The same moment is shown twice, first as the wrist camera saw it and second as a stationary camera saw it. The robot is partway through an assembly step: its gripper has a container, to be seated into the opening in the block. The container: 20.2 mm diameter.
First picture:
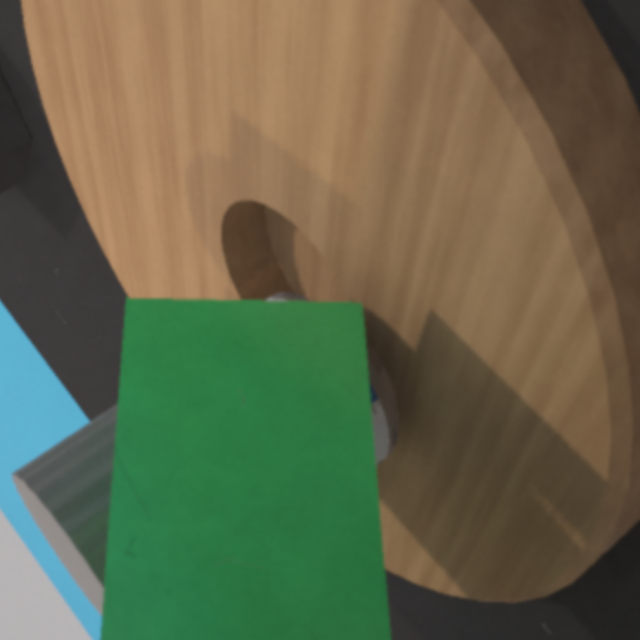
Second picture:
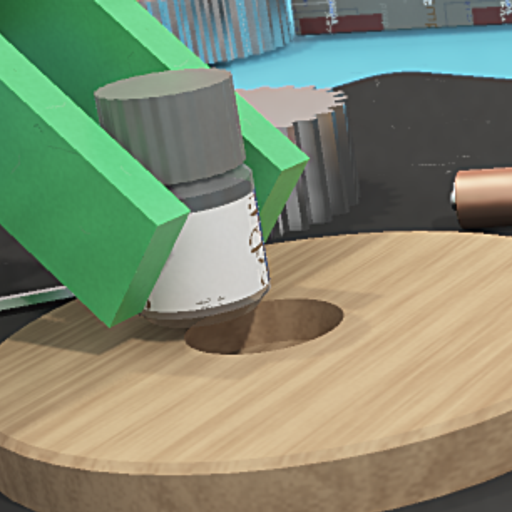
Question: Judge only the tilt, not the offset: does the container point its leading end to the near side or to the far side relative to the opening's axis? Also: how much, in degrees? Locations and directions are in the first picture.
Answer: 0°
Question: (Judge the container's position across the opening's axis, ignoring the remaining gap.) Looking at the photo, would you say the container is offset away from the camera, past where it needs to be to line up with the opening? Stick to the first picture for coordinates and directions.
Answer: No
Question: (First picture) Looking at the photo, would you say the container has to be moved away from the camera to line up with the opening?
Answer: Yes
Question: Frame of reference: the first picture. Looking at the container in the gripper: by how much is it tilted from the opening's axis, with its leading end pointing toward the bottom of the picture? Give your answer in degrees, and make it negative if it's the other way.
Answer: 0
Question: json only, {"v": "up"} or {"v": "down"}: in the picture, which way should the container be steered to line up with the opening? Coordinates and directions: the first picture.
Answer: {"v": "up"}
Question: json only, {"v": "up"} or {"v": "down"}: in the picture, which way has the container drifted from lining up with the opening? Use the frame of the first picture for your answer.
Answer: {"v": "down"}
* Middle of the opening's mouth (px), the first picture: (287, 296)
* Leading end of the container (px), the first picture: (340, 368)
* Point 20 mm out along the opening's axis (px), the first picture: (137, 395)
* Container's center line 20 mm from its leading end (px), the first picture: (186, 478)
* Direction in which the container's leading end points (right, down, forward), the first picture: [0.77, -0.53, 0.34]
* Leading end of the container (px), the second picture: (204, 308)
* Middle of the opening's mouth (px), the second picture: (264, 325)
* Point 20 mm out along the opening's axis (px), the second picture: (241, 190)
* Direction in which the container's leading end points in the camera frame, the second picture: [0.11, 0.92, 0.37]
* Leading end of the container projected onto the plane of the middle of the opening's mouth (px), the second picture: (206, 320)
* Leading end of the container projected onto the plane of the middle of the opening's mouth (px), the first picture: (353, 358)
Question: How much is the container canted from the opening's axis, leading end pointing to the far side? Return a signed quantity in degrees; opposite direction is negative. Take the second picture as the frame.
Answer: 0
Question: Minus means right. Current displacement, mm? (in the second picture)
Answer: 8 mm
